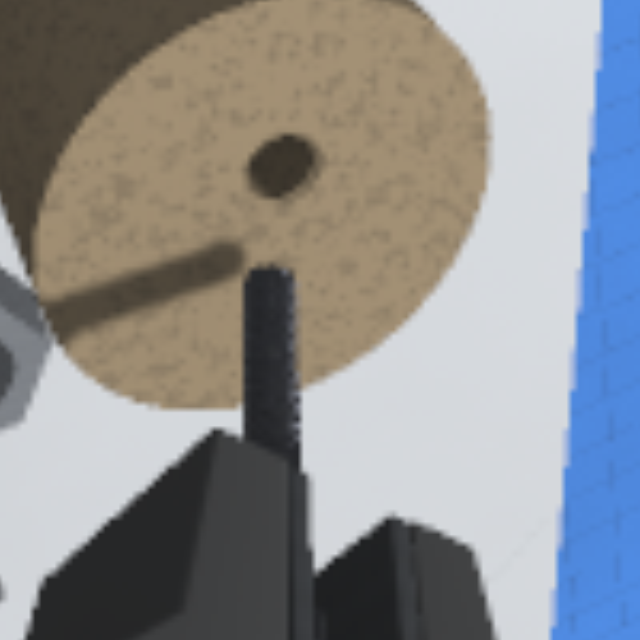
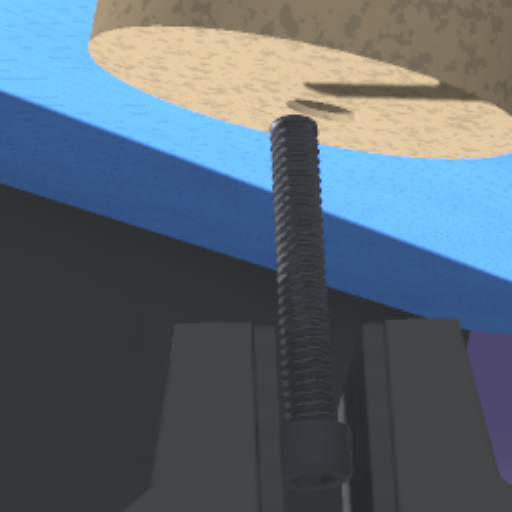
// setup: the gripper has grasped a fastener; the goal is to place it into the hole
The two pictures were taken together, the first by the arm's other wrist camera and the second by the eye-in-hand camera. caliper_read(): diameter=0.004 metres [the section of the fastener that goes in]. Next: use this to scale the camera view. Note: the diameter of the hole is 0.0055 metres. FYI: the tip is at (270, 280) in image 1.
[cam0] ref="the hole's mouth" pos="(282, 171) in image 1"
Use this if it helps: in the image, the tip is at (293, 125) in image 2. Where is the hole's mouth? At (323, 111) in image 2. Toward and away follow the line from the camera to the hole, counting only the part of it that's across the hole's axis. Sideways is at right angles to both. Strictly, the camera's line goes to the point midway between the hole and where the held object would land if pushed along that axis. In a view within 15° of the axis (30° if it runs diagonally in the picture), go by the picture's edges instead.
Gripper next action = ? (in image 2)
Swing the fastener's rear end 13.1° left and 19.1° to the far side, pivoting on its tip. Shift the fastener 2.2 mm right and 7.0 mm to the far side. Then push it straight in.
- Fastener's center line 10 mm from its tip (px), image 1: (271, 395)
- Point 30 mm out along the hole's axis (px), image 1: (483, 469)
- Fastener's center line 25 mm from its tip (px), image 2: (309, 419)
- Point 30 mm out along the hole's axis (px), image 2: (253, 455)
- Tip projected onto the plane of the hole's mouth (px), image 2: (301, 87)
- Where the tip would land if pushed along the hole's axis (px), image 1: (254, 254)
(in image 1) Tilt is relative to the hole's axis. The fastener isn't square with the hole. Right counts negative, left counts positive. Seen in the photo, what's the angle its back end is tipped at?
22.9°
